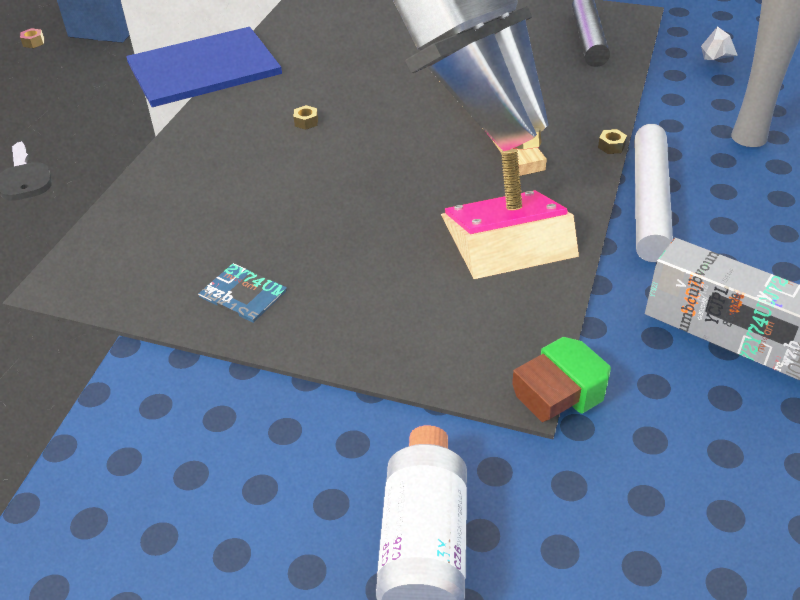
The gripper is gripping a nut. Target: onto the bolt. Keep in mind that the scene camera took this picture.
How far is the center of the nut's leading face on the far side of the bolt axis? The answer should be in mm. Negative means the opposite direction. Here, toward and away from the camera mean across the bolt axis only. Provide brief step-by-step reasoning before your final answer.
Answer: Leading end at (526, 145), bolt at (509, 150)
Gap along the axis ≈ 3.9 mm
Pushed straight on, it lands at (526, 154)
Its miss has a component of 6.0 px nearer to the camera
Scale that way ≈ 0.5 px/mm
Offset = 6.0 / 0.5 = 12.0 mm
Answer: -12.0
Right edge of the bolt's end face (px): (517, 149)
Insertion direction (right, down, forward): [0.13, 0.92, 0.37]
